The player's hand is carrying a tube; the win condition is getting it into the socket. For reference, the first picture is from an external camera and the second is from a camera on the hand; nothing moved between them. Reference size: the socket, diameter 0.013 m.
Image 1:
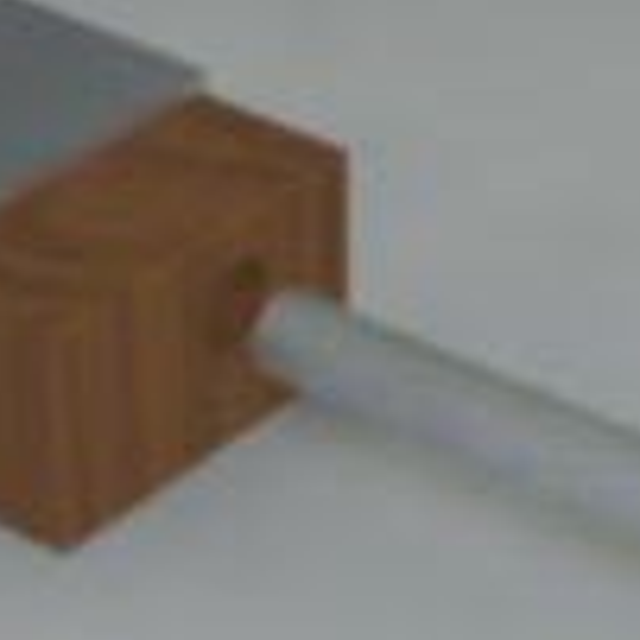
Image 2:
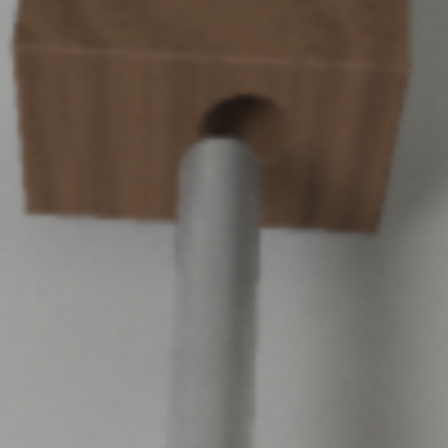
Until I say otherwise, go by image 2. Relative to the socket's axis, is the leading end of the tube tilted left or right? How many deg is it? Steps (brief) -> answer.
Leading end at (221, 169)
30 mm back along its center line: (213, 326)
If it were straight, that would be at (211, 325)
The difference has a component of 1.7 px right
At about 7.07 px/mm, that's 1.7 / 7.07 = 0.2 mm
Its rear end leans asin(0.2 / 30) = 0° that way
So: 0 deg
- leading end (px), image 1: (281, 331)
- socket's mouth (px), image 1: (242, 307)
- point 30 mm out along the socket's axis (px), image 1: (418, 382)
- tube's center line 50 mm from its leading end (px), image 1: (588, 461)
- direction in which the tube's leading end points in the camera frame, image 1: [-0.85, -0.32, 0.41]
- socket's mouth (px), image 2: (246, 132)
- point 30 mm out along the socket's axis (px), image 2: (238, 282)
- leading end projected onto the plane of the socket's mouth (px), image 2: (224, 122)
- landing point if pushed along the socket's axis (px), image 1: (224, 307)
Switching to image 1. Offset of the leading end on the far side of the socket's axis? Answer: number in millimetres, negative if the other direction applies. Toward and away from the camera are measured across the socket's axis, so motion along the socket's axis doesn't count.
-3.9
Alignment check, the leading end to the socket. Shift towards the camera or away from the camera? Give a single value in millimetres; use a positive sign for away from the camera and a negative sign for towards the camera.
3.9
